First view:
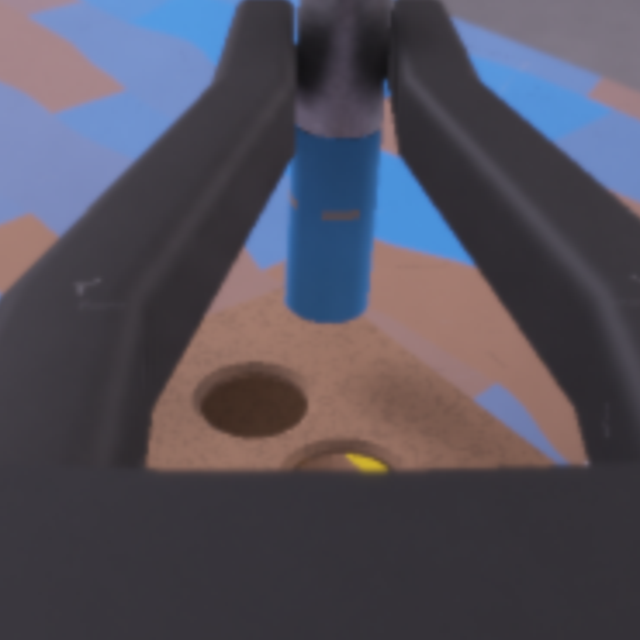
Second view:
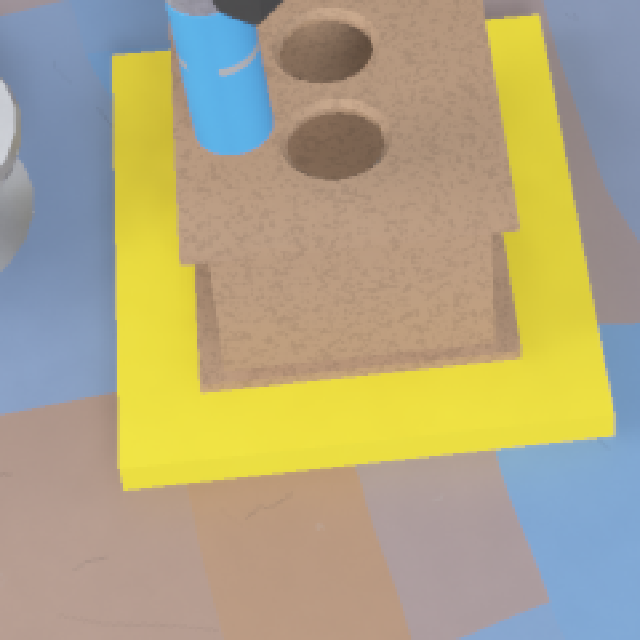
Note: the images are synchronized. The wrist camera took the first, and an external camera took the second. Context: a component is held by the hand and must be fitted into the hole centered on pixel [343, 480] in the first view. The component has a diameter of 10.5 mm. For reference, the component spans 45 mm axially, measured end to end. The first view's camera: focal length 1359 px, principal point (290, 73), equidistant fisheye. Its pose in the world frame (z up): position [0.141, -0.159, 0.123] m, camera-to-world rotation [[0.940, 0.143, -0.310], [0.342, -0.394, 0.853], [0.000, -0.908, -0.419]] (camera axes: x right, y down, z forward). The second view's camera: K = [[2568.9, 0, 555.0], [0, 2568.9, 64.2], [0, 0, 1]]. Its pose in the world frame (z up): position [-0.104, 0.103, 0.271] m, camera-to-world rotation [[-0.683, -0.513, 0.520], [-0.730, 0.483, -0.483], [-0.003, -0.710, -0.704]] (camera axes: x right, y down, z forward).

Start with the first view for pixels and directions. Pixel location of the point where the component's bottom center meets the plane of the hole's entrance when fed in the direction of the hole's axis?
(325, 349)
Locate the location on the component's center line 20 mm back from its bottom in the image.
(335, 161)
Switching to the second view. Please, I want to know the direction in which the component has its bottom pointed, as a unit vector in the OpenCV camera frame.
[0.05, 0.70, 0.71]
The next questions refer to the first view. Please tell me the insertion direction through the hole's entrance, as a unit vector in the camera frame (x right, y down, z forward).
[0.00, 0.91, 0.42]
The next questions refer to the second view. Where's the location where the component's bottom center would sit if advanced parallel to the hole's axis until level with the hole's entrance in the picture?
(239, 165)
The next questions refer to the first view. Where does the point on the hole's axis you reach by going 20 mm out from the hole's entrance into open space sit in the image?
(347, 339)
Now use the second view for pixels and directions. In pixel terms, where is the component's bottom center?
(234, 127)
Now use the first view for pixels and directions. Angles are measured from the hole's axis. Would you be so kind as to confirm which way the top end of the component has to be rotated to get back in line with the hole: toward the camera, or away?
Toward
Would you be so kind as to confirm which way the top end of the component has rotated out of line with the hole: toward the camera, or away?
Away
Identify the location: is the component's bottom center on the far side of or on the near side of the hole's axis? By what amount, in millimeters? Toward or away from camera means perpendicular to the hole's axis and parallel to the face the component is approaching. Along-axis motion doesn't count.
25.1 mm to the far side
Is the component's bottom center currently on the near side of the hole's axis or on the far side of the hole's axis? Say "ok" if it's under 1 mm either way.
Far side
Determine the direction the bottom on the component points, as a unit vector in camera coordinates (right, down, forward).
[-0.04, 0.92, 0.39]
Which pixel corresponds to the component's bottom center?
(326, 303)
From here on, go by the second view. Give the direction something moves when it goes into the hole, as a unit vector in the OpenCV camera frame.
[0.00, 0.71, 0.70]
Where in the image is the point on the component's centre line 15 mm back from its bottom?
(218, 47)
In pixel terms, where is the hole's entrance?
(325, 44)
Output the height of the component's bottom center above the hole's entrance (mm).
7.3
